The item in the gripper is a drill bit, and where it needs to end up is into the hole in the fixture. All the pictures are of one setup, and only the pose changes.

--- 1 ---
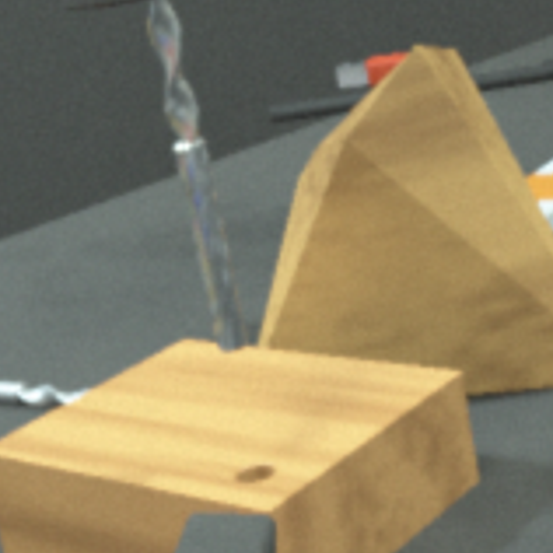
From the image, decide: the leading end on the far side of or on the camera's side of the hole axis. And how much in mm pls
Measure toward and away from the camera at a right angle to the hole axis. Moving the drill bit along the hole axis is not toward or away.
Camera's side, 2.1 mm
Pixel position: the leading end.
(233, 347)
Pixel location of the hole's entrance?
(255, 472)

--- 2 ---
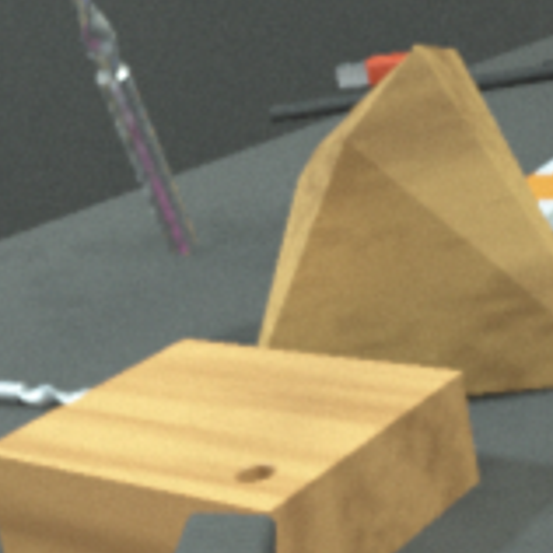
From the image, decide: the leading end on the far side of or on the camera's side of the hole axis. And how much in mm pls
Far side, 2.2 mm
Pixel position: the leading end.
(183, 246)
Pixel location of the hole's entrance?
(255, 472)

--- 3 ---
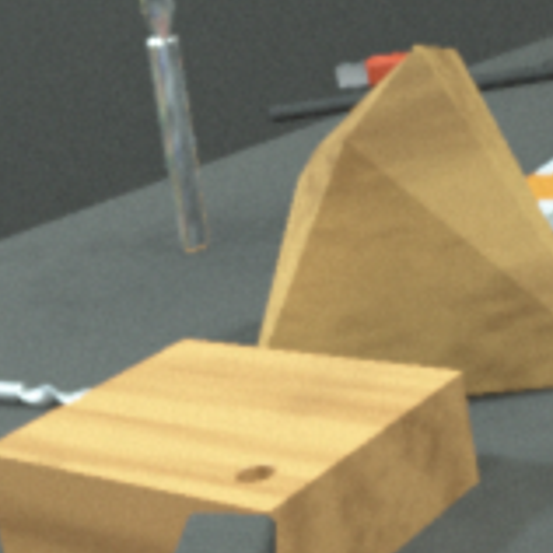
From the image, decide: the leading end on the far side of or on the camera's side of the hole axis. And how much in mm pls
Far side, 3.5 mm
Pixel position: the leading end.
(195, 245)
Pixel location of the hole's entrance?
(255, 472)

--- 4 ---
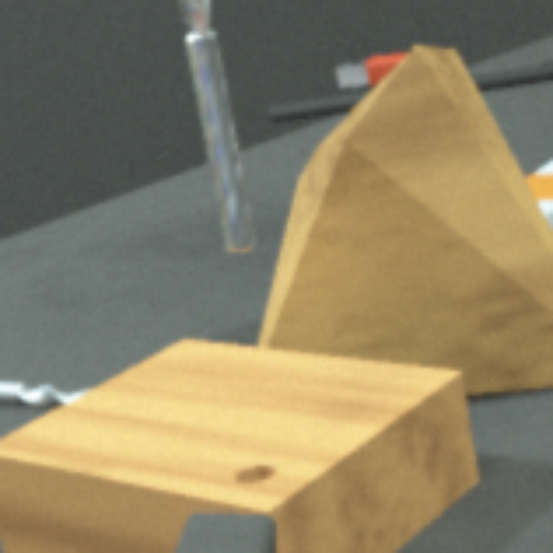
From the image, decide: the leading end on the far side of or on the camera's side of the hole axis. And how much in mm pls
Camera's side, 1.4 mm
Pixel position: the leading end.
(241, 248)
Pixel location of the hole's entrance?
(255, 472)

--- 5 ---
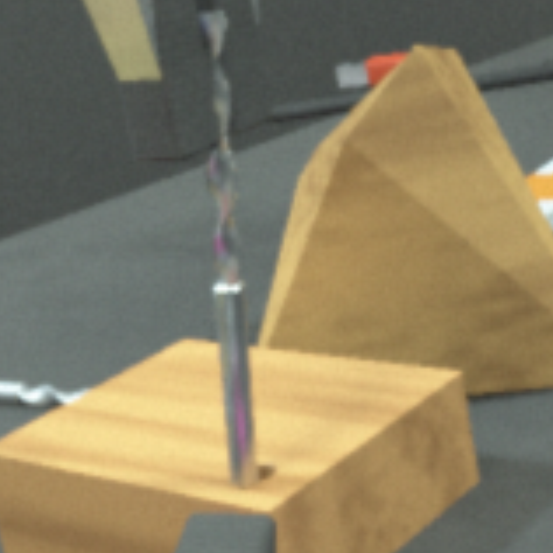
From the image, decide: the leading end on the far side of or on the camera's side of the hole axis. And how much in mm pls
Camera's side, 2.8 mm
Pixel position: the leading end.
(244, 481)
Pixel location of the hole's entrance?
(255, 472)

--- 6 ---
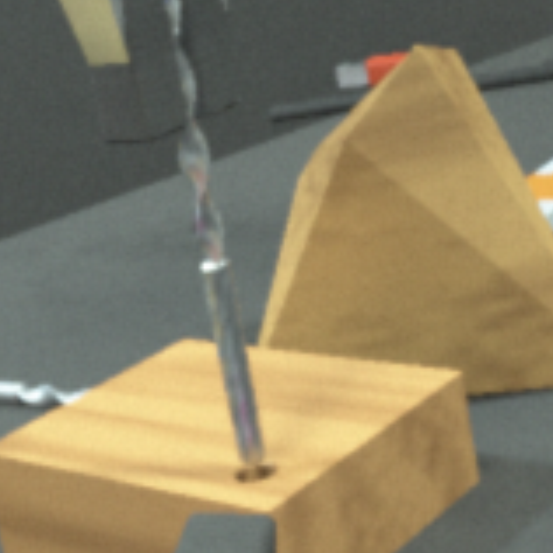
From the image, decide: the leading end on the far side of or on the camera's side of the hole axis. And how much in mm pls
0.0 mm
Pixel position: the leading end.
(253, 459)
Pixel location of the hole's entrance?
(255, 472)

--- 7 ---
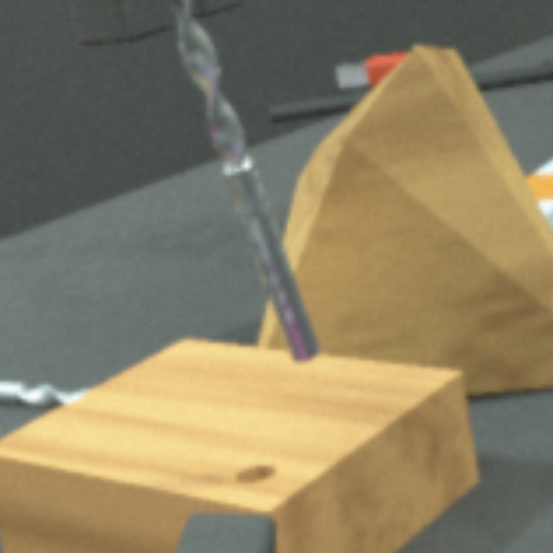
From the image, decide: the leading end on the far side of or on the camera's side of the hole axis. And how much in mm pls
Camera's side, 6.7 mm
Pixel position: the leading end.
(306, 355)
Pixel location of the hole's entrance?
(255, 472)

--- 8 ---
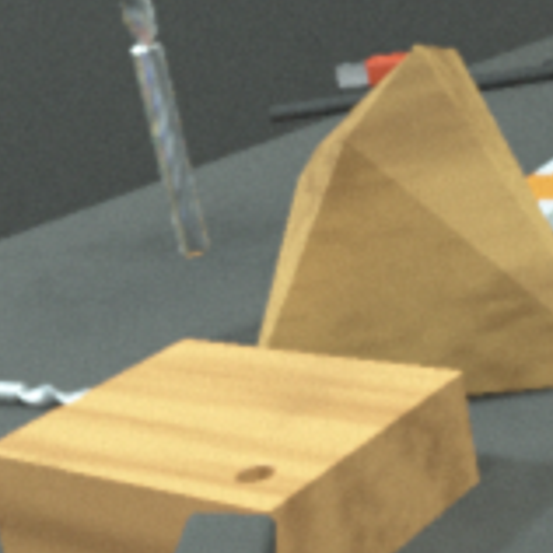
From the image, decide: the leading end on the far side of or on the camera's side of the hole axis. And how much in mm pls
Far side, 3.3 mm
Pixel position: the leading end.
(194, 251)
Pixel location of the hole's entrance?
(255, 472)
